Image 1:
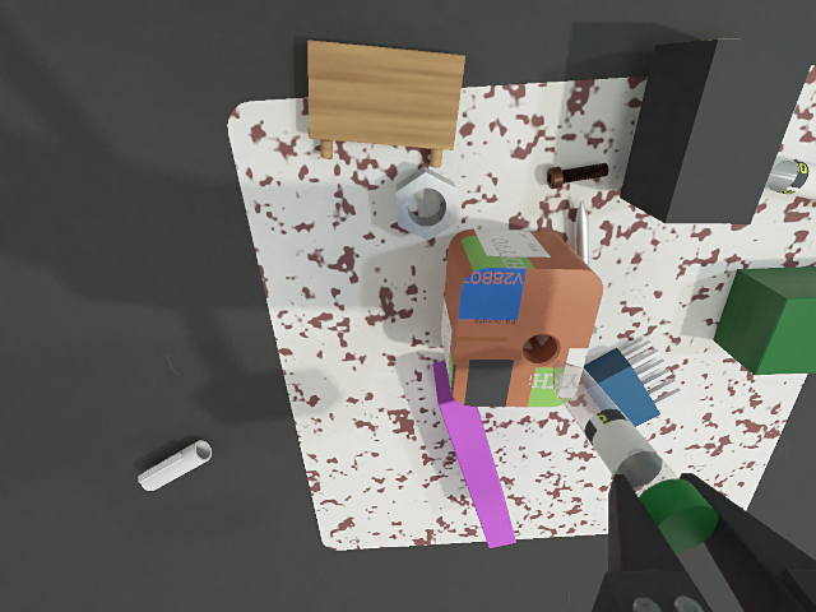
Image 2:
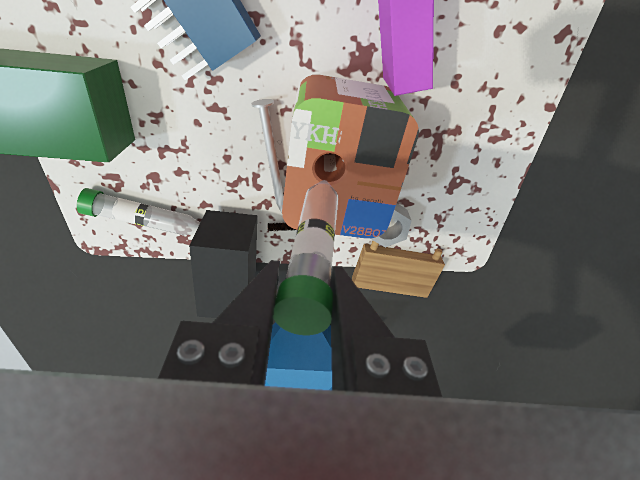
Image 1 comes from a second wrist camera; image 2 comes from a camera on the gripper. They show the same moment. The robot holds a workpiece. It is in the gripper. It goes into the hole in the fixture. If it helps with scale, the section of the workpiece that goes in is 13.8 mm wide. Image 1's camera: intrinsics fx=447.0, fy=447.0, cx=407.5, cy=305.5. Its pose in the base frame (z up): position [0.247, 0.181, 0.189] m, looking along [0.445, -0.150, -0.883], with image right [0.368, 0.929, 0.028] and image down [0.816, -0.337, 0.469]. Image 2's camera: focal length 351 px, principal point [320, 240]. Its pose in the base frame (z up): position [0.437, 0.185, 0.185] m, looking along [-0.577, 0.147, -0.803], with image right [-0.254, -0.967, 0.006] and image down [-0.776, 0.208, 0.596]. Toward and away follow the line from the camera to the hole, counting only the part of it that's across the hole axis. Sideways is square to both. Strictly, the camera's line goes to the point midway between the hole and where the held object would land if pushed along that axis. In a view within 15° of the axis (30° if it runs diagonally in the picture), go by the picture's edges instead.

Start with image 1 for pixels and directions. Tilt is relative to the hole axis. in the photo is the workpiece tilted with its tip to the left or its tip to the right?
left
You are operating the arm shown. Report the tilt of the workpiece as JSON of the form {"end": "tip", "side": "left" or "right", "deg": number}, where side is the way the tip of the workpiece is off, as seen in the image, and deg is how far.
{"end": "tip", "side": "left", "deg": 6}
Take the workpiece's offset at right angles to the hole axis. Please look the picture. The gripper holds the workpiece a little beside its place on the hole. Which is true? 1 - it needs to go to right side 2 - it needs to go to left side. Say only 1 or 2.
2
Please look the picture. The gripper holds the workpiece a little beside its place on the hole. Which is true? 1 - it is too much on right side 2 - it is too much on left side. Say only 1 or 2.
1
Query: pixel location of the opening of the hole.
[540, 350]
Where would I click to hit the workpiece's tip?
[556, 364]
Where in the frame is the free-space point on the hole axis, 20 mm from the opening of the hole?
[555, 379]
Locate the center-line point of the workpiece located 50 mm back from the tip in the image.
[628, 455]
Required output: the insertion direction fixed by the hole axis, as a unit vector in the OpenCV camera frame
[-0.03, -0.47, 0.88]
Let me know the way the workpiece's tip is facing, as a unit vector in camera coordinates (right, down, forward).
[-0.12, -0.42, 0.90]
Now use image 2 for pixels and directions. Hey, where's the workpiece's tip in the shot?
[324, 183]
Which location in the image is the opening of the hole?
[330, 168]
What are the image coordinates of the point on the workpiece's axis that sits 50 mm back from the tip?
[311, 257]
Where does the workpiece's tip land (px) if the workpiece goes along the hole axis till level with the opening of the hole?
[323, 171]
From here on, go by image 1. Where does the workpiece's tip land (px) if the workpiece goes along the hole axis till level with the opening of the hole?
[547, 347]
